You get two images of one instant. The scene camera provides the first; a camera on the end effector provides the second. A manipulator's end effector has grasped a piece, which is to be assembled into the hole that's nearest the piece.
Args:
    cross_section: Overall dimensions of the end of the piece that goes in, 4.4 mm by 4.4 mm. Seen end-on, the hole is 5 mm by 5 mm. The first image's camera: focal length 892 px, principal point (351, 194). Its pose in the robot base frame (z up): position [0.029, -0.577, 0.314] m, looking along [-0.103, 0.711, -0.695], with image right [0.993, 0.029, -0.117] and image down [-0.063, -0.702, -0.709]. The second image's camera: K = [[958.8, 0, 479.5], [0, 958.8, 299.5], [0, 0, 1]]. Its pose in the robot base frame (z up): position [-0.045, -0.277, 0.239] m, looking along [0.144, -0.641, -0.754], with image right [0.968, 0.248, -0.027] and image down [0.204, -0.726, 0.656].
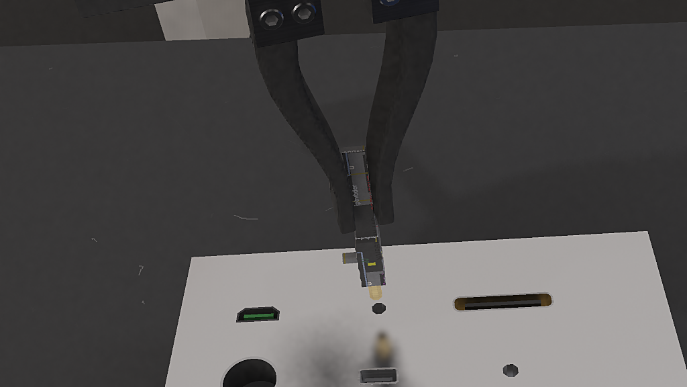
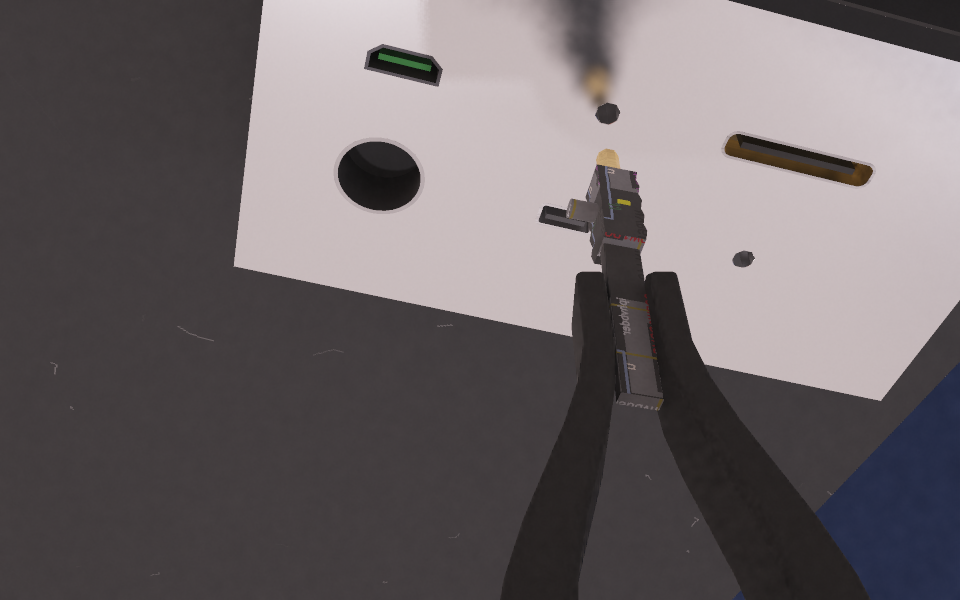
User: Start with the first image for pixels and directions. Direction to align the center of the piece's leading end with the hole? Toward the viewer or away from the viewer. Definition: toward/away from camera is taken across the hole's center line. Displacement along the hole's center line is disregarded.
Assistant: Away
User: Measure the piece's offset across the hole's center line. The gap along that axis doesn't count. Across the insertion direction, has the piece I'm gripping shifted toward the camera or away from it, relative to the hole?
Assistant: It has shifted toward the camera.
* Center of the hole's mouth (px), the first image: (378, 308)
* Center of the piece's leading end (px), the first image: (376, 295)
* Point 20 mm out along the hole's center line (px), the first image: (373, 272)
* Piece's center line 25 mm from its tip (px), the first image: (368, 248)
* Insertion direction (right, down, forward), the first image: [0.12, 0.71, 0.70]
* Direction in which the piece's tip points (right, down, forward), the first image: [0.12, 0.71, 0.70]
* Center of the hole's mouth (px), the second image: (607, 113)
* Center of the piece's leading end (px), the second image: (607, 157)
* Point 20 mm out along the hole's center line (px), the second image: (615, 164)
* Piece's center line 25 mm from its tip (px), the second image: (616, 229)
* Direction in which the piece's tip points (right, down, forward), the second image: [0.03, -0.66, 0.75]
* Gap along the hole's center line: 11.9 mm
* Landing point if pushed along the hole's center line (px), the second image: (603, 128)
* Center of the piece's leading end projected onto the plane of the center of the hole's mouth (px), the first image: (379, 316)
